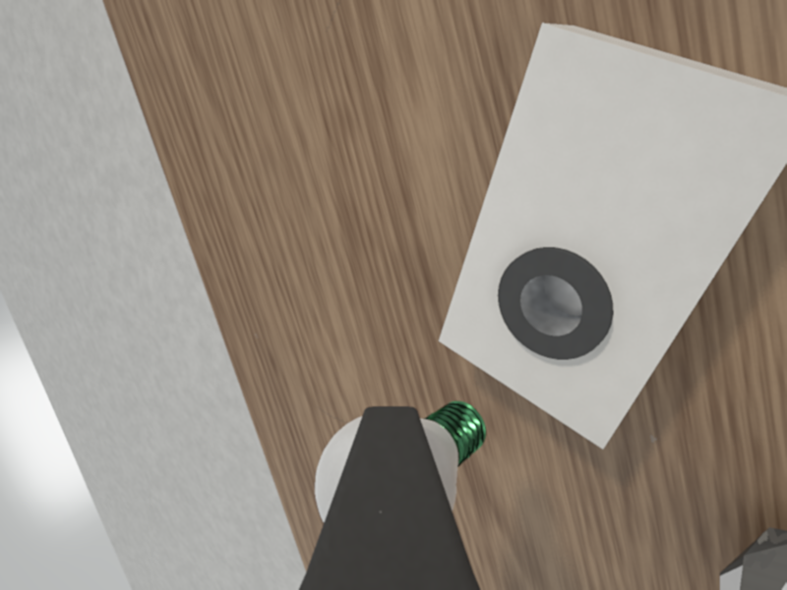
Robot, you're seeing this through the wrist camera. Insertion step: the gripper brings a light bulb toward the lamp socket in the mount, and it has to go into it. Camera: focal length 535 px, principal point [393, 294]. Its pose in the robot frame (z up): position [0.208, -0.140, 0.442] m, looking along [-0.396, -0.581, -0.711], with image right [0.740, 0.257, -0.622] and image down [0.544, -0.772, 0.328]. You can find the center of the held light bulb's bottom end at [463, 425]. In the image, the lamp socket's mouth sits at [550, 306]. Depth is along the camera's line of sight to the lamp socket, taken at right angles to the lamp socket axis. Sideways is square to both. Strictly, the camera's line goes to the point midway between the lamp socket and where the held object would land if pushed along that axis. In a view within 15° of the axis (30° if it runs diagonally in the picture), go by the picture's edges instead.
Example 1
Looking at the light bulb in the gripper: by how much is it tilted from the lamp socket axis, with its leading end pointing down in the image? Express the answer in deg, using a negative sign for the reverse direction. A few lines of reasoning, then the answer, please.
Leading end at [463, 425]
10 mm back along its center line: [442, 441]
If it were straight, that would be at [442, 445]
The difference has a component of 3.3 px up in the image
At about 4.28 px/mm, that's 3.3 / 4.28 = 0.8 mm
Its tail end leans asin(0.8 / 10) = 5° that way, so its leading end points down in the image
Answer: 5
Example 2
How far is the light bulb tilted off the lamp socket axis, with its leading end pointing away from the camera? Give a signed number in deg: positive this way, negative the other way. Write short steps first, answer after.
Leading end at [463, 425]
10 mm back along its center line: [442, 441]
If it were straight, that would be at [442, 445]
The difference has a component of 2.8 px towards the camera
At about 2.7 px/mm, that's 2.8 / 2.7 = 1.0 mm
Its tail end leans asin(1.0 / 10) = 6° that way, so its leading end points away from the camera
Answer: 6
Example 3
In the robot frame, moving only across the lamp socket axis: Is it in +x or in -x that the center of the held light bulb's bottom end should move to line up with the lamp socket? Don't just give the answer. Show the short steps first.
Move down in the image ≈ -7.5 mm, along [0.97, -0.26, 0.00]
Move away from the camera ≈ -32.3 mm, along [-0.26, -0.97, 0.00]
x: -7.5 × 0.97 + -32.3 × -0.26 = 1.1 mm
Answer: +x
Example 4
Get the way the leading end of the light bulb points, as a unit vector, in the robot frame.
[0.05, -0.12, -0.99]
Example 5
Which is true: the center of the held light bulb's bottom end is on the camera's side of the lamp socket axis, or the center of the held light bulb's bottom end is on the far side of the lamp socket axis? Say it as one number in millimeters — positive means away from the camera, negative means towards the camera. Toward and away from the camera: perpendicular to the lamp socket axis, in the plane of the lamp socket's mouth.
32.3
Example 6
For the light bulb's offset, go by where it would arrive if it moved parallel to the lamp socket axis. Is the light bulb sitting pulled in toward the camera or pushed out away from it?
Pushed out away from the camera, 32.3 mm.
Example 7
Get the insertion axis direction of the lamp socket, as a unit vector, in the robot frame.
[0.00, 0.00, -1.00]
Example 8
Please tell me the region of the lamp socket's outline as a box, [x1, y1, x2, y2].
[520, 275, 582, 335]
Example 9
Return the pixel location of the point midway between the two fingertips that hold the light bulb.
[391, 472]
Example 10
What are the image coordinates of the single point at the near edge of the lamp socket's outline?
[571, 286]
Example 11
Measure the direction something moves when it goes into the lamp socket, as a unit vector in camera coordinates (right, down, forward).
[0.62, -0.33, 0.71]
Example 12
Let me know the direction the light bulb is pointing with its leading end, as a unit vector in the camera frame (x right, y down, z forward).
[0.62, -0.21, 0.75]
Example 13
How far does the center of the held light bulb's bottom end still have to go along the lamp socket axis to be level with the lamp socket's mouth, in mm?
17.1 mm
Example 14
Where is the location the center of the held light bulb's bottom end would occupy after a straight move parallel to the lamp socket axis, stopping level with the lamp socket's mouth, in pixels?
[496, 394]
